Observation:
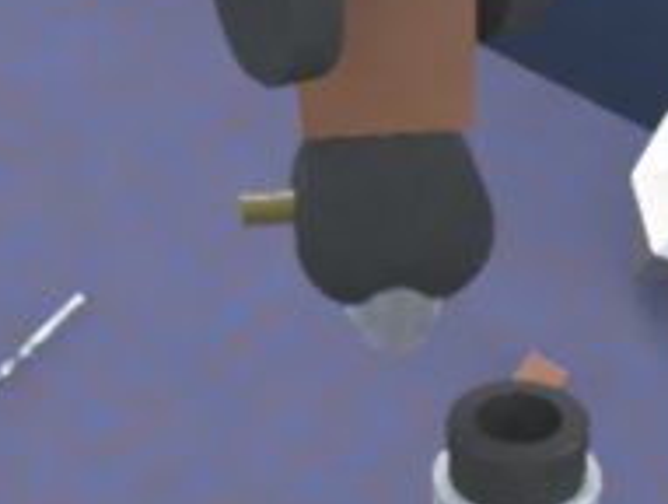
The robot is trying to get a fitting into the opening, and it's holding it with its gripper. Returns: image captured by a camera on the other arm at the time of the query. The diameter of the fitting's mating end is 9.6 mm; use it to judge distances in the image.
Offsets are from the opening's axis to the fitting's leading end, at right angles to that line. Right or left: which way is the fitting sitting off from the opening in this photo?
left
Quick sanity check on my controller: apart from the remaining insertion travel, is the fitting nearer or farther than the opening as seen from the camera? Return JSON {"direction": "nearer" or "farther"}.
{"direction": "farther"}
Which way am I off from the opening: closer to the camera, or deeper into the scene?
Deeper into the scene.
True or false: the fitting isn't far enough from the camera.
False
